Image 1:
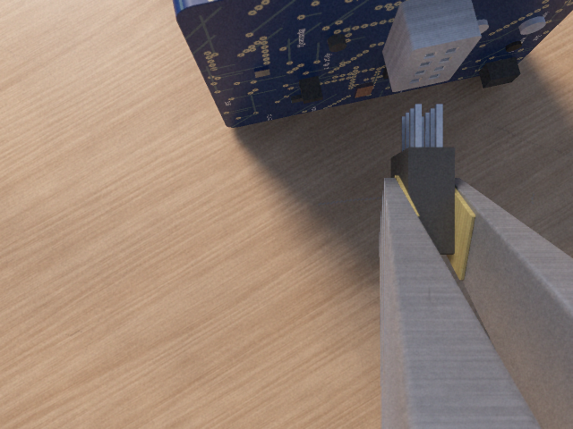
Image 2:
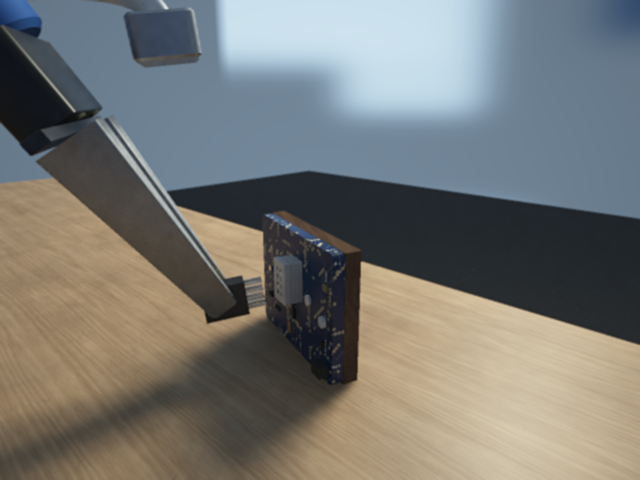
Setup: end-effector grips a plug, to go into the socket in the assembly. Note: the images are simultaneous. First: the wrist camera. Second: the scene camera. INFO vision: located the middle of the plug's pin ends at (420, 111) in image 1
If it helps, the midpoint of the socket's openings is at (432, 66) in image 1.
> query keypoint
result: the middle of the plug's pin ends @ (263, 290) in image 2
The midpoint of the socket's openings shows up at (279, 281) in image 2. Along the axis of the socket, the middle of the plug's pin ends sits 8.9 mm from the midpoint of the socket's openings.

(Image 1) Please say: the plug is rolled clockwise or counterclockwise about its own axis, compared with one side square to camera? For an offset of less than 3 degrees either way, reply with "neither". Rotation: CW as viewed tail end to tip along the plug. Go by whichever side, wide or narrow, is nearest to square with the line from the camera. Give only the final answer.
clockwise

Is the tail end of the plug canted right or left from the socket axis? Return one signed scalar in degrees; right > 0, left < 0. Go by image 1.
-14

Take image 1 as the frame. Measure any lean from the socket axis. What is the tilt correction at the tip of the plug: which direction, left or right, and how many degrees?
Left, 14°

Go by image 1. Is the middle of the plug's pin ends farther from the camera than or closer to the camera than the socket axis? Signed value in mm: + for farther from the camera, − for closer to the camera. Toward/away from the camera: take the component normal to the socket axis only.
+4

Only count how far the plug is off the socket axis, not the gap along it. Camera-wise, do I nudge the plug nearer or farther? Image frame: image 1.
nearer

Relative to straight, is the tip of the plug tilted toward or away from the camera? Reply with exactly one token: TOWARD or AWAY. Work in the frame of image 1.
TOWARD

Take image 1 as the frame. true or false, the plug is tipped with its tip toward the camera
true
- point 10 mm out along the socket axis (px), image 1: (442, 104)
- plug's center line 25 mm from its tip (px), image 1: (420, 207)
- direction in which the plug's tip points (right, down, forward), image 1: [0.00, -1.00, 0.00]
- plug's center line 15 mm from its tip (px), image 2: (239, 296)
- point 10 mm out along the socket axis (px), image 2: (263, 284)
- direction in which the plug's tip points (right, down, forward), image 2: [0.96, -0.19, 0.22]
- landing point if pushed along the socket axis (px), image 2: (276, 288)
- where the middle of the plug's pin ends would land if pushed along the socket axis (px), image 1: (412, 79)

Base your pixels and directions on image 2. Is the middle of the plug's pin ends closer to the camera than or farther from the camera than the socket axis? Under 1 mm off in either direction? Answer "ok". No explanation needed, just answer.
farther
